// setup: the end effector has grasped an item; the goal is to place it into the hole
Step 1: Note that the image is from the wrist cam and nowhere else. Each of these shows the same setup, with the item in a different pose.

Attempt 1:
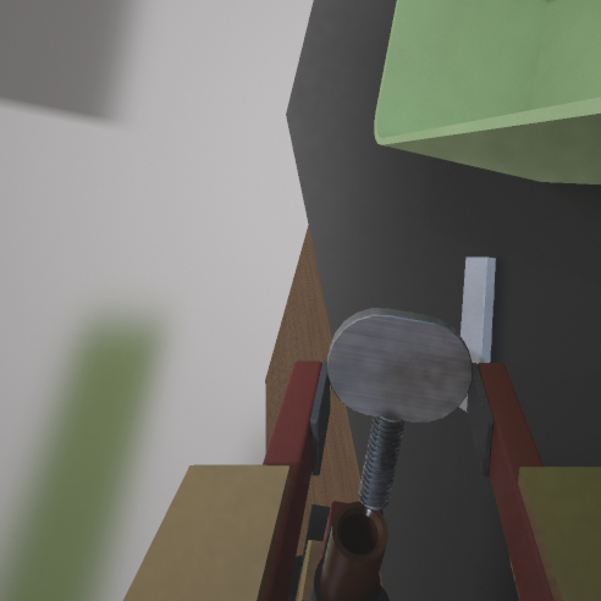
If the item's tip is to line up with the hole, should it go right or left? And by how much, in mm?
Left, 1 mm
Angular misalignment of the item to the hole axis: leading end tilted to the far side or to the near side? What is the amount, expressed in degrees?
Near side, 12 degrees
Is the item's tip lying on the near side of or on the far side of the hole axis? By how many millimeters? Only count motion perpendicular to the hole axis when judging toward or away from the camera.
Far side, 7 mm
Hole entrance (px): [360, 530]

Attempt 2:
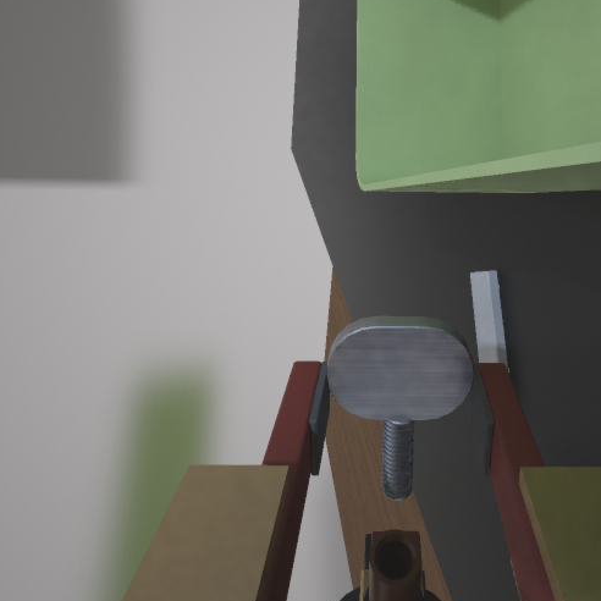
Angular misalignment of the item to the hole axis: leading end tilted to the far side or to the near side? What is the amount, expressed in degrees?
Near side, 3 degrees
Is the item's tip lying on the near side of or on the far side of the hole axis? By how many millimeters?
Far side, 4 mm
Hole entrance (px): [395, 556]
